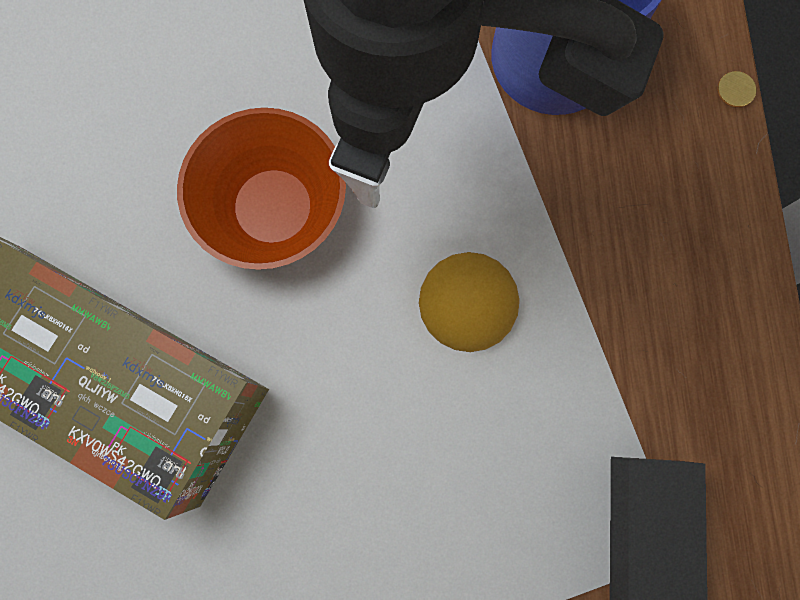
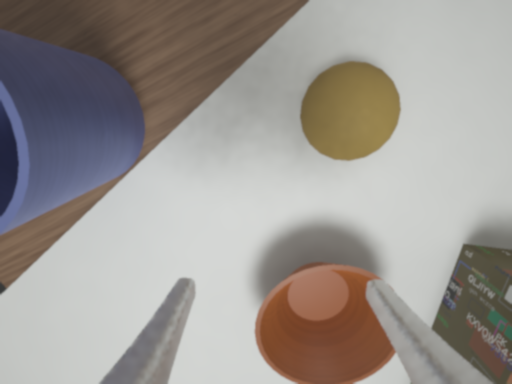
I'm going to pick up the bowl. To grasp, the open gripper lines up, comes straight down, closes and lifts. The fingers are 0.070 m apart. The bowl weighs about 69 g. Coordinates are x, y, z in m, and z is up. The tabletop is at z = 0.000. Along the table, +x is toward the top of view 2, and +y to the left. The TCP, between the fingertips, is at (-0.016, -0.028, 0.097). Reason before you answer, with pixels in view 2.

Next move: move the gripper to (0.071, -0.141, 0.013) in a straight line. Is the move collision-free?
Path of the gripper's tip: (280, 288) to (460, 79)
Height above the table: 0.097 m to 0.013 m
After 0.130 m, a finger hits the dome at (360, 111).
Answer: No
